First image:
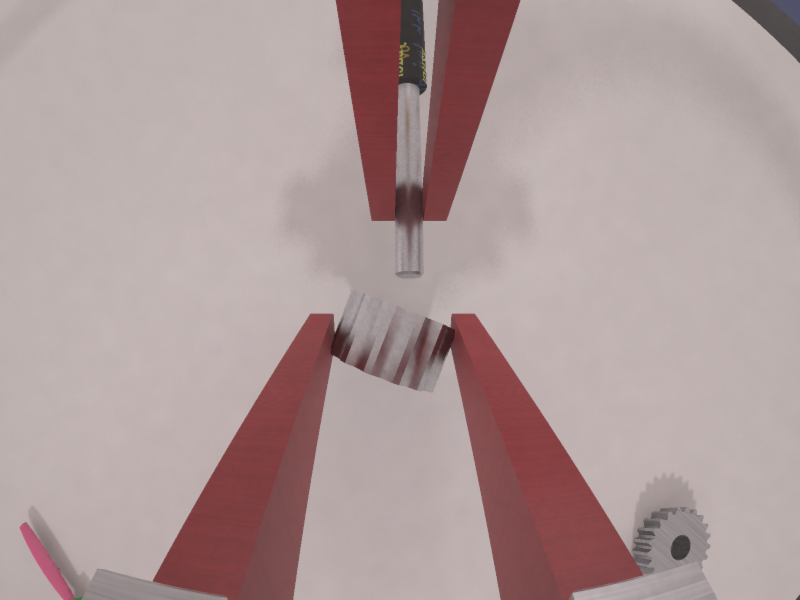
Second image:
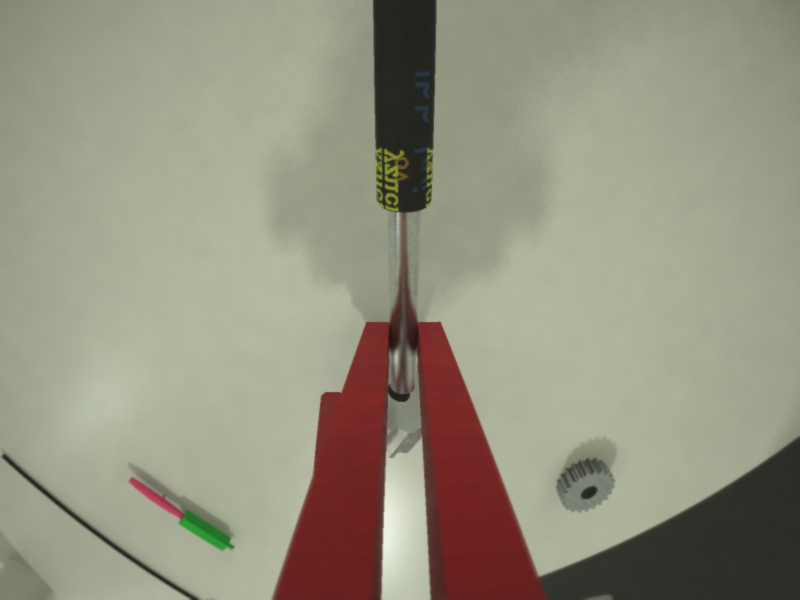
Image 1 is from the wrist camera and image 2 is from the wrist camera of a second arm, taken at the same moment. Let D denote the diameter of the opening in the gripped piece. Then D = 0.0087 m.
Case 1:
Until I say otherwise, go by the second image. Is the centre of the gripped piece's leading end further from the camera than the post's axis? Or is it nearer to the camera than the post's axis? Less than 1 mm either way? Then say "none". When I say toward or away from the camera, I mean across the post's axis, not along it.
further
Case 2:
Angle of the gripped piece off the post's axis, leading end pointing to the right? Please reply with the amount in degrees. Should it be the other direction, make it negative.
22
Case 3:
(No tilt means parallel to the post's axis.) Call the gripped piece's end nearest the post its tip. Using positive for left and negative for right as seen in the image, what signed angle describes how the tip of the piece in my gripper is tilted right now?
-22°
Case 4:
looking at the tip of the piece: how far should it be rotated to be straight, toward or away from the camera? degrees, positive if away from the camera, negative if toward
+6°
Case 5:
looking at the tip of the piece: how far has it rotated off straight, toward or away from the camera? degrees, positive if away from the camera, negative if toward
-6°
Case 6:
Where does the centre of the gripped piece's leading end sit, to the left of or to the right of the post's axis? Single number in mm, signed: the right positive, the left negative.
-1
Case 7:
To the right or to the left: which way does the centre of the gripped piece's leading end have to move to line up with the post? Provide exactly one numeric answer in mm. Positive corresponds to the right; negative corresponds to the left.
1
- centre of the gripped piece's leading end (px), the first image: (404, 310)
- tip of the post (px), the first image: (409, 276)
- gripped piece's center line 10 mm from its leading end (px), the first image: (392, 341)
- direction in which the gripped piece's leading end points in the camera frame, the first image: [0.36, -0.93, 0.04]
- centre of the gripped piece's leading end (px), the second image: (399, 391)
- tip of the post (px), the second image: (403, 386)
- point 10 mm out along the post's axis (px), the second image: (402, 405)
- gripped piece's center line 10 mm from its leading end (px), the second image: (389, 406)
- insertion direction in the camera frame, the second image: [0.00, -0.81, -0.58]
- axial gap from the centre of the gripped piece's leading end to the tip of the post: 9 mm
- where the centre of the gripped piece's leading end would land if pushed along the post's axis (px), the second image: (398, 373)
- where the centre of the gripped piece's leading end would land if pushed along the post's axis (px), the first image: (404, 280)
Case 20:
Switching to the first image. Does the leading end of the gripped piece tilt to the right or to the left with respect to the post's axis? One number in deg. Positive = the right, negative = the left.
22
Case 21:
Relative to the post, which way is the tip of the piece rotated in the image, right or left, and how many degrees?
Right, 22 degrees
